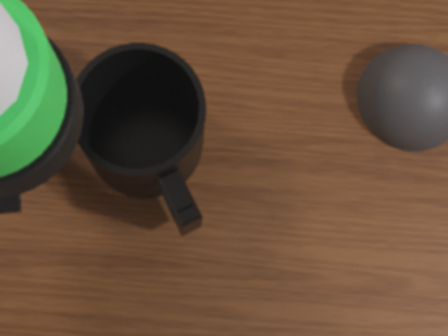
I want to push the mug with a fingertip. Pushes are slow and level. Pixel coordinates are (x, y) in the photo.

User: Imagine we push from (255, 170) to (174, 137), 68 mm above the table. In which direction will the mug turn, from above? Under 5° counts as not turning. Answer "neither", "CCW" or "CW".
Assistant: neither
